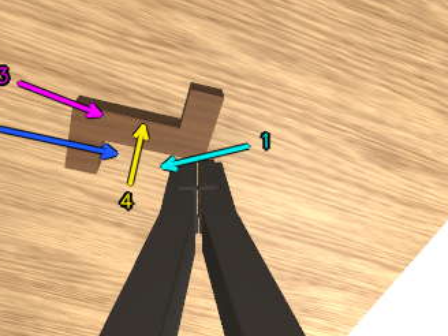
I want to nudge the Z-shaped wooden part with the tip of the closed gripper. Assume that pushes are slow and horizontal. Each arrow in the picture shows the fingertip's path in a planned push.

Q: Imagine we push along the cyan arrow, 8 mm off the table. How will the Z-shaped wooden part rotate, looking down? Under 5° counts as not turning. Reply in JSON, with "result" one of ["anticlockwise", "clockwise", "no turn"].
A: {"result": "clockwise"}
